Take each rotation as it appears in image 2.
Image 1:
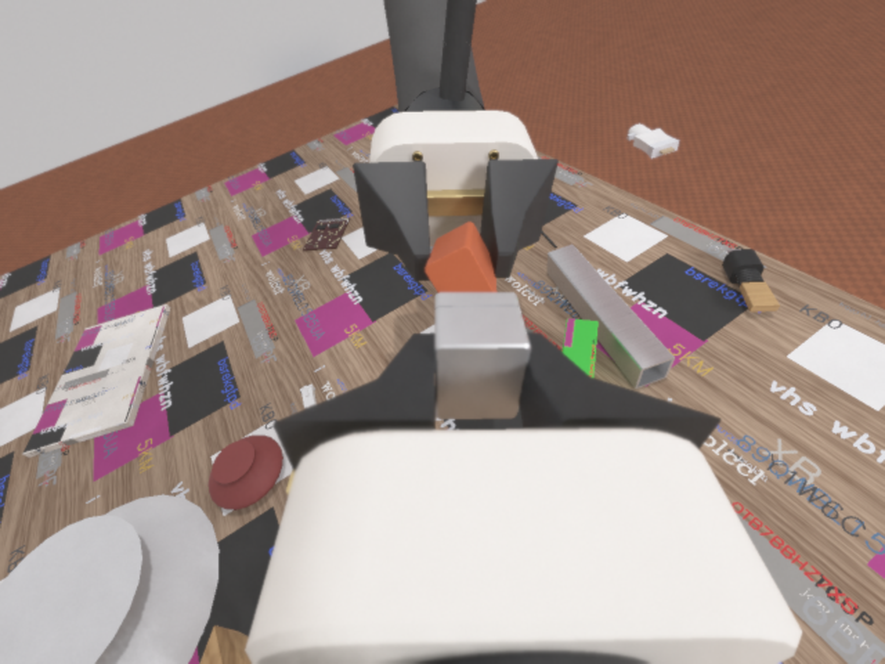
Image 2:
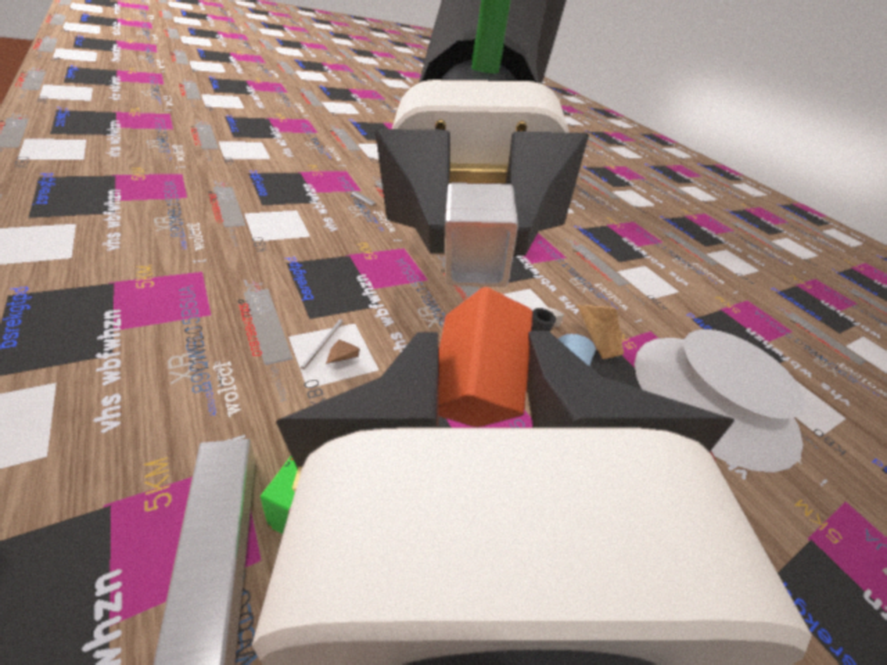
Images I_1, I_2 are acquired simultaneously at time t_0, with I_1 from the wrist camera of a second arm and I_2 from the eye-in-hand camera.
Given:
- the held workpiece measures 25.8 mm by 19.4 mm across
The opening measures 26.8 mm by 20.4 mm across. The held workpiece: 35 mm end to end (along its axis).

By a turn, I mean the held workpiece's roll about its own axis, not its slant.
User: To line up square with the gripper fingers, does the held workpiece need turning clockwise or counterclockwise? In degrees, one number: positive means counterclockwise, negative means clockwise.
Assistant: 29
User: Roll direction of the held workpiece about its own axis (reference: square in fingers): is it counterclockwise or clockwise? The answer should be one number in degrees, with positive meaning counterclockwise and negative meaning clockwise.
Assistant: -29
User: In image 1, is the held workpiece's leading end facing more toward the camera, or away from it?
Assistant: Toward
